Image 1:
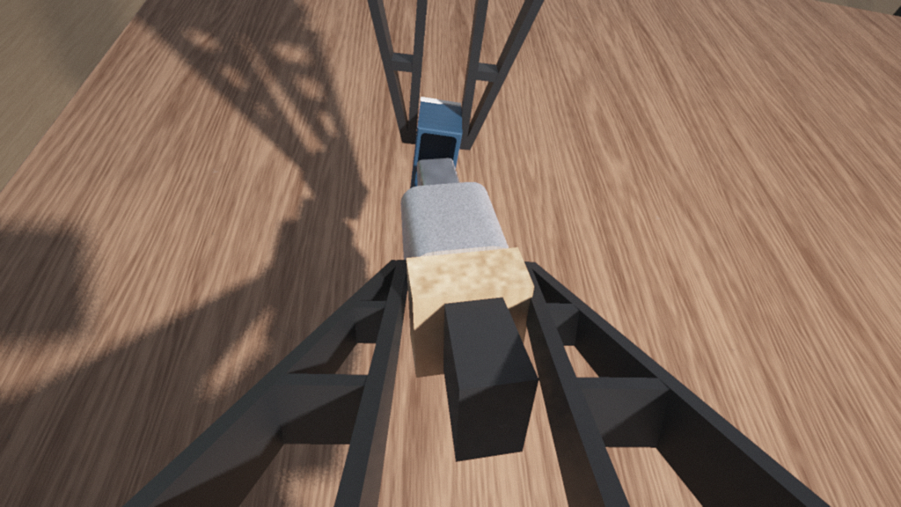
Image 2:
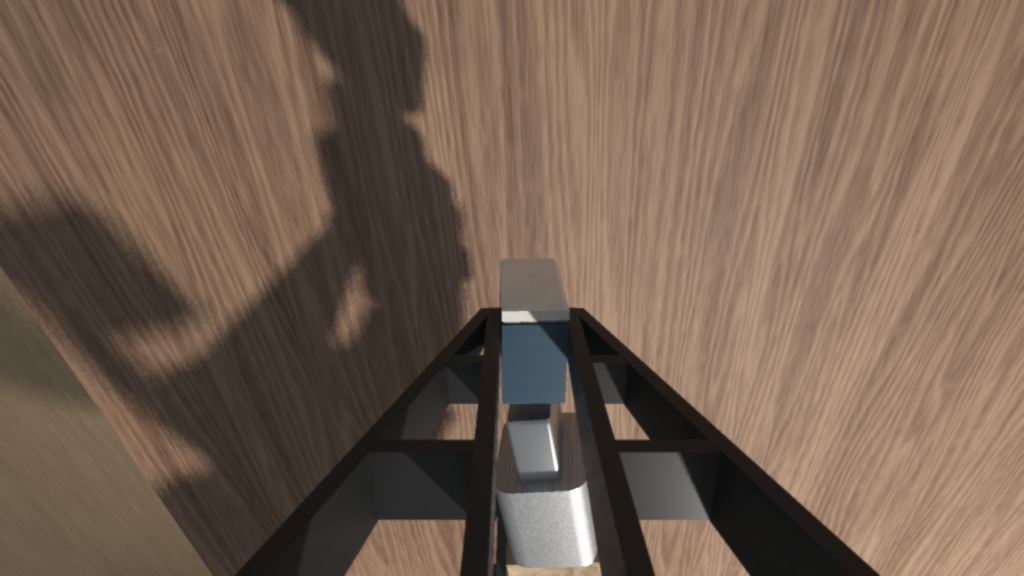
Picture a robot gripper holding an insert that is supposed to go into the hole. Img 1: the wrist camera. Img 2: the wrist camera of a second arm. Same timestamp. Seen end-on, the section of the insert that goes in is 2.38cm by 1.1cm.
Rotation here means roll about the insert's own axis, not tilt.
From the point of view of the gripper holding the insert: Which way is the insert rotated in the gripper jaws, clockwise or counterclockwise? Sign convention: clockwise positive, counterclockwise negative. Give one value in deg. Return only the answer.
0

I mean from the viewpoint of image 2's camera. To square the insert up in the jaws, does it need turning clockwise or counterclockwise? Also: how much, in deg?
0°

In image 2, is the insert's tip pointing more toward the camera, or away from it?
Toward
